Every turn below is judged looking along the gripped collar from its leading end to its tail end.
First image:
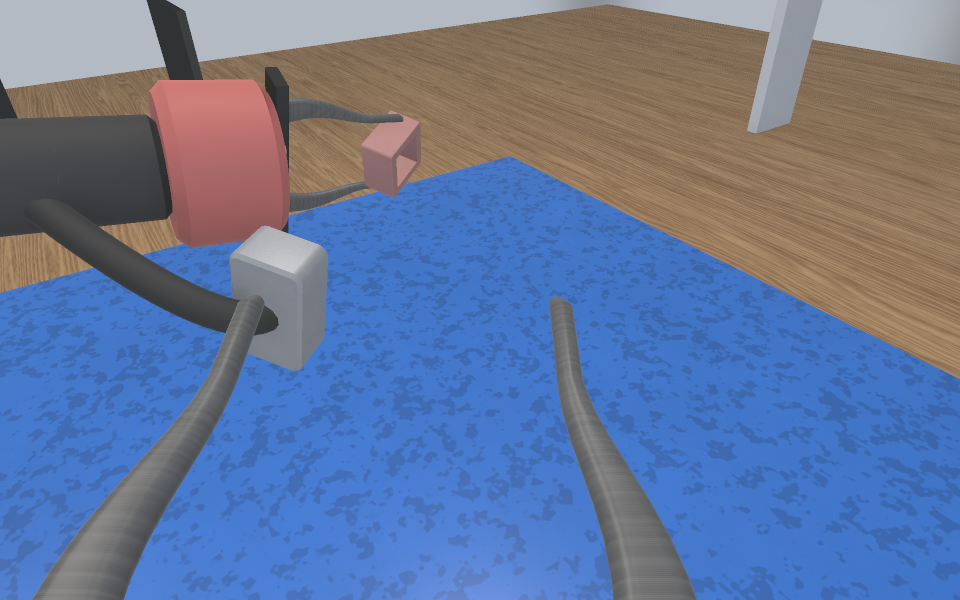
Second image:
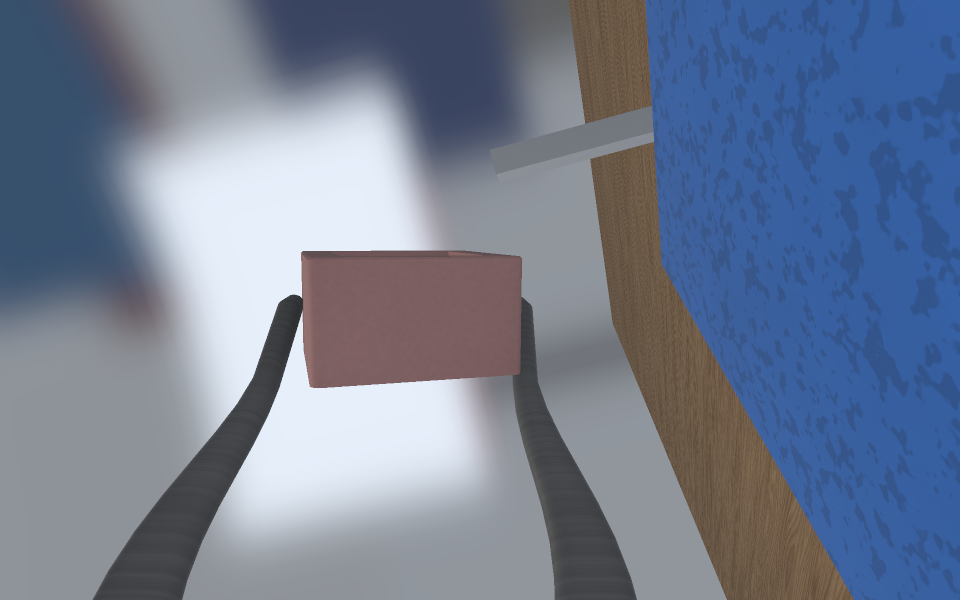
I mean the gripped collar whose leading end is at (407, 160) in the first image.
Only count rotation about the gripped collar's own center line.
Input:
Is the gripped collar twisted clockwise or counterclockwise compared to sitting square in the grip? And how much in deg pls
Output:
counterclockwise, 18 deg

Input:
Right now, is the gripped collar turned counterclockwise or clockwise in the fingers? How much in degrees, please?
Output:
counterclockwise, 18 deg
